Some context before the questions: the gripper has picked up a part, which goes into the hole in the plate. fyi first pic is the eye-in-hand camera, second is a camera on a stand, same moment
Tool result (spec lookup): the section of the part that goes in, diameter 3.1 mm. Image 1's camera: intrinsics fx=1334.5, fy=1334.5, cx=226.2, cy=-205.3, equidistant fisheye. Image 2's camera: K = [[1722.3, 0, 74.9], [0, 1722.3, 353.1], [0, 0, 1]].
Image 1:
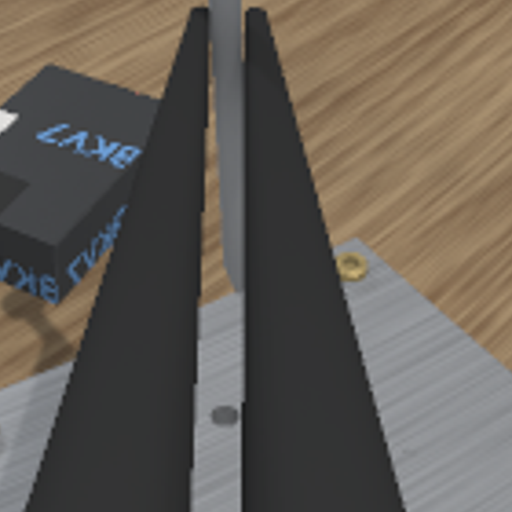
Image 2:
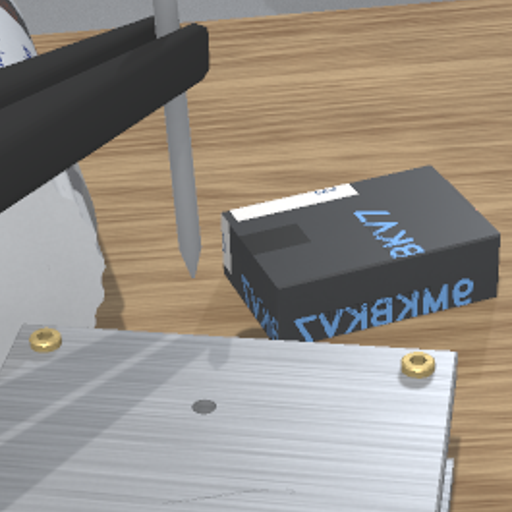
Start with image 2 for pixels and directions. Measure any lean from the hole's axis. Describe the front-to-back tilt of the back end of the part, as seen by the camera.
Leaning away from the camera

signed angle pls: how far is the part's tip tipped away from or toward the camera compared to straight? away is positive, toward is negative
-3°

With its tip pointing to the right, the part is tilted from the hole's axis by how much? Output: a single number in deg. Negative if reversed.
2

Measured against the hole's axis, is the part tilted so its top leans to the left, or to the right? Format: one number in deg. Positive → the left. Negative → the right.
2

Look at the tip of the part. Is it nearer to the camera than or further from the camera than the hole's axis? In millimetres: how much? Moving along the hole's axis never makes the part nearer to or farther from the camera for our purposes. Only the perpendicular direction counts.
nearer, 1.9 mm

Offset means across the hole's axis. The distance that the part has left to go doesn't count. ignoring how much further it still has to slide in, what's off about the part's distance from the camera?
it's too close

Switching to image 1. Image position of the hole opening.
(225, 416)

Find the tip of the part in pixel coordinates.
(238, 293)

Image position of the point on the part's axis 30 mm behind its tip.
(228, 81)

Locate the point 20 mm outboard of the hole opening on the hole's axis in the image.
(228, 307)

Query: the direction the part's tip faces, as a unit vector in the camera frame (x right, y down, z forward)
[0.04, 0.92, 0.38]

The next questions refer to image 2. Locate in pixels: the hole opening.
(204, 406)

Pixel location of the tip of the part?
(193, 277)

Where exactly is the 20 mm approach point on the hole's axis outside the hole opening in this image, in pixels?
(197, 293)

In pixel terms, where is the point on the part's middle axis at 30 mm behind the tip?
(172, 77)

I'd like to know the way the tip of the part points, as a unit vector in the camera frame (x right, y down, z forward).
[0.12, 0.84, 0.52]

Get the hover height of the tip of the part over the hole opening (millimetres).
23.8 mm

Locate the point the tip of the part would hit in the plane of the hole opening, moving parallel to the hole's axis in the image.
(201, 414)

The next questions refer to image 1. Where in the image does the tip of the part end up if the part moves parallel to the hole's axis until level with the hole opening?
(234, 425)
